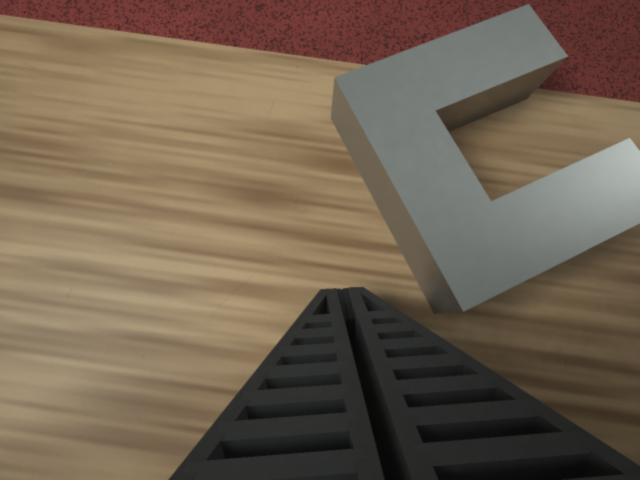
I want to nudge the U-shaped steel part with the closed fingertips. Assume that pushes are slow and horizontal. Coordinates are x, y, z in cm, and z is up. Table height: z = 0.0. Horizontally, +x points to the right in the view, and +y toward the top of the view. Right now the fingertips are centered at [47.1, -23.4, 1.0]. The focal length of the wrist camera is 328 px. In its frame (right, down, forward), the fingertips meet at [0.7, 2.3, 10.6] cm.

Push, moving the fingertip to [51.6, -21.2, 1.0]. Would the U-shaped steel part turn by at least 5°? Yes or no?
Yes

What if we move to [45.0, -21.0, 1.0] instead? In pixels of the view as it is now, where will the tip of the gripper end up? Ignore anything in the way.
[279, 237]

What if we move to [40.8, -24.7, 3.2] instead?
[93, 361]

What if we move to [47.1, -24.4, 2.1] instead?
[345, 342]
